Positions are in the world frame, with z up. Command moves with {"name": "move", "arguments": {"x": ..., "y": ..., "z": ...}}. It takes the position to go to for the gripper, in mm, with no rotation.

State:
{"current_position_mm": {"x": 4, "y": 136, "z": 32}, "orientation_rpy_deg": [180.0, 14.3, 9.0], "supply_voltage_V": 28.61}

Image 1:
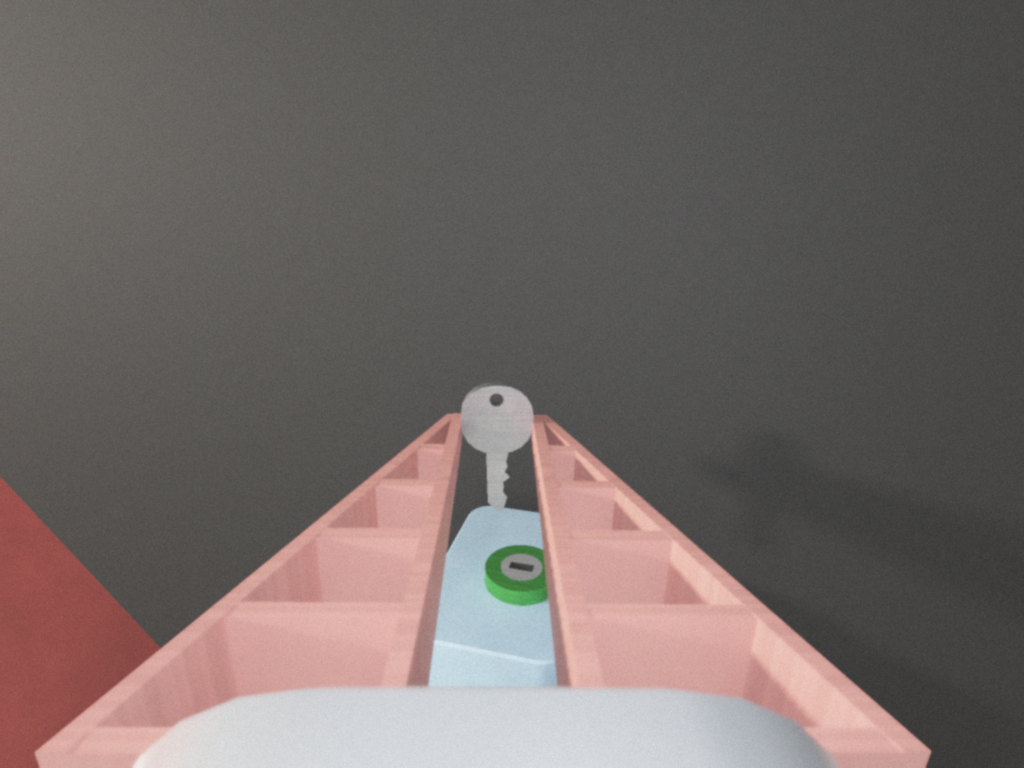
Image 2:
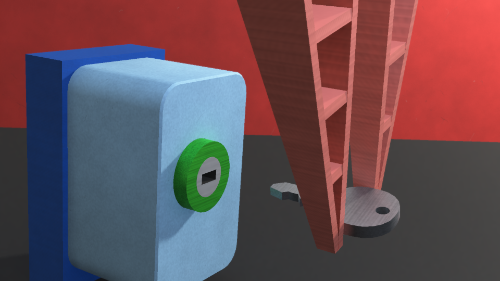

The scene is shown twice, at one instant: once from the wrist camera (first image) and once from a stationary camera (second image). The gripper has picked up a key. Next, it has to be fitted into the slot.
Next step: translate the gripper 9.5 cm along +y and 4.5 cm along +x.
{"name": "move", "arguments": {"x": 49, "y": 231, "z": 32}}
